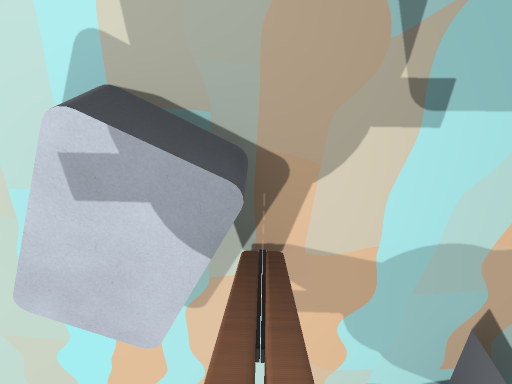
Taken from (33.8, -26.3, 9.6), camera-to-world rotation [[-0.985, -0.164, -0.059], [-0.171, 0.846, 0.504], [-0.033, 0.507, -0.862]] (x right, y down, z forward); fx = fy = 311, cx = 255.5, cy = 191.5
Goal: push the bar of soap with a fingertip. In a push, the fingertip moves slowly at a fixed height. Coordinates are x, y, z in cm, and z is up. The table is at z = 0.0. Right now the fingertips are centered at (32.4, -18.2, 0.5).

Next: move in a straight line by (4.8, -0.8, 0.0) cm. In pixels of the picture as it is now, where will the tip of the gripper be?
(136, 220)

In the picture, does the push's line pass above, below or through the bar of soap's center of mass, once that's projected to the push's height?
Through it

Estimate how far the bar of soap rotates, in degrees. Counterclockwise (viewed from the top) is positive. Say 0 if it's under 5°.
0
